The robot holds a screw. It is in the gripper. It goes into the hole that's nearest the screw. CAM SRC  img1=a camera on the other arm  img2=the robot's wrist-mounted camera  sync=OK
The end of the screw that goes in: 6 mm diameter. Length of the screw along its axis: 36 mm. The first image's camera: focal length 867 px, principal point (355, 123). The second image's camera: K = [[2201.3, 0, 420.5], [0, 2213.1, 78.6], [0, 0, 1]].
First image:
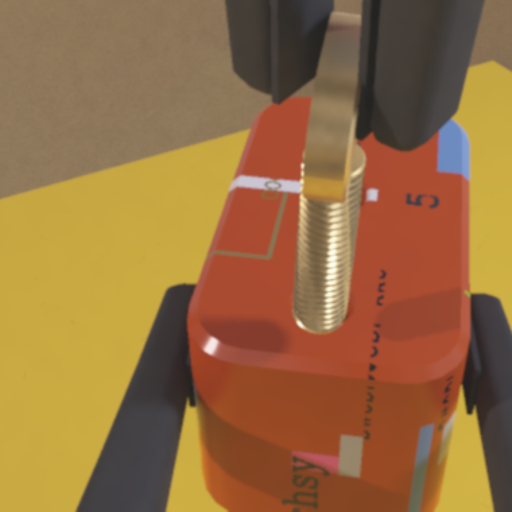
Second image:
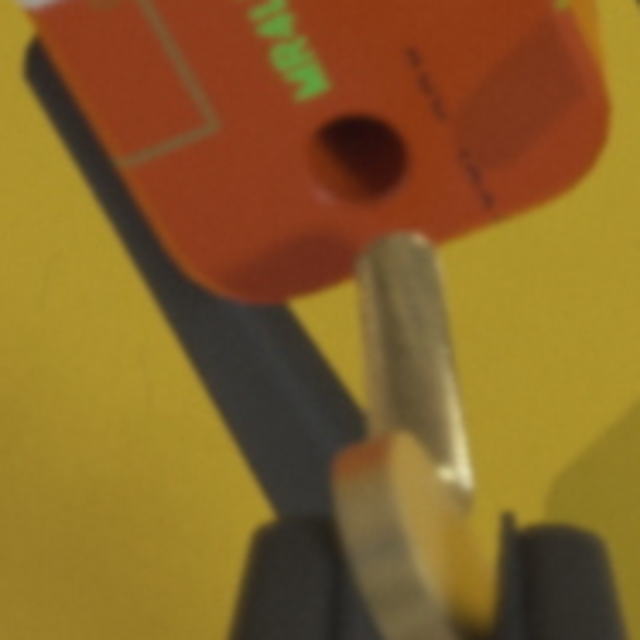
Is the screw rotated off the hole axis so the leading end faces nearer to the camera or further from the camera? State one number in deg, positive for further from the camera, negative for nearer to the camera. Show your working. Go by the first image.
Leading end at (319, 312)
30 mm back along its center line: (339, 103)
If it were straight, that would be at (326, 83)
The difference has a component of 18.0 px nearer to the camera
At about 6.3 px/mm, that's 18.0 / 6.3 = 2.9 mm
Its back end leans asin(2.9 / 30) = 6° that way, so its leading end points further from the camera
Answer: 6

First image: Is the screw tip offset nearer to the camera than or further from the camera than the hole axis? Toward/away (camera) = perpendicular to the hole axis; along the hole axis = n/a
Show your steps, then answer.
The first image: leading end at (319, 312), hole at (321, 302)
The second image: leading end at (398, 266), hole at (356, 161)
Let g be the gap along the axis, d the offset away from the first image's camera, and s the offset to the right in the first image
s ≈ -0.3 mm
In the first image it looks -1.1 mm out along the axis: 0.68 g + 0.74 d = -1.1
In the second image it looks 6.9 mm out along the axis: 0.5 g - 0.71 d - 0.5 s = 6.9
Solving: g = 4.9 mm, d = -6.0 mm
Answer: nearer

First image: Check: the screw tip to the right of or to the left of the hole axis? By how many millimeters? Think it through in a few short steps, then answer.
Leading end at (319, 312), hole at (321, 302)
Gap along the axis ≈ 4.9 mm
Pushed straight in, it lands at (318, 342)
Its miss has a component of 2.3 px to the left
Scale that way ≈ 8.63 px/mm
Offset = 2.3 / 8.63 = 0.3 mm
Answer: left, 0.3 mm

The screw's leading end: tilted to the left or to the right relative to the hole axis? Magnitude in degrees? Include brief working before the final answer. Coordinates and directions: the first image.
Leading end at (319, 312)
30 mm back along its center line: (339, 103)
If it were straight, that would be at (326, 83)
The difference has a component of 13.3 px to the right
At about 11.32 px/mm, that's 13.3 / 11.32 = 1.2 mm
Its back end leans asin(1.2 / 30) = 2° that way, so its leading end points to the left
Answer: left, 2°
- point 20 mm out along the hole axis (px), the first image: (326, 171)
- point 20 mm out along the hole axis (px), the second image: (346, 327)
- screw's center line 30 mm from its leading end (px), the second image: (433, 584)
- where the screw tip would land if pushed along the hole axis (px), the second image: (399, 227)
